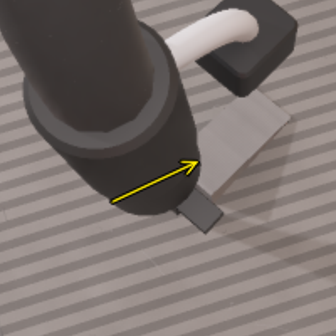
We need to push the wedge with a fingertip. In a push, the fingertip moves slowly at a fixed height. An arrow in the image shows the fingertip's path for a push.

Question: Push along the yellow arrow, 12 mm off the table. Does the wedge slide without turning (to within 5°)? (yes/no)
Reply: yes
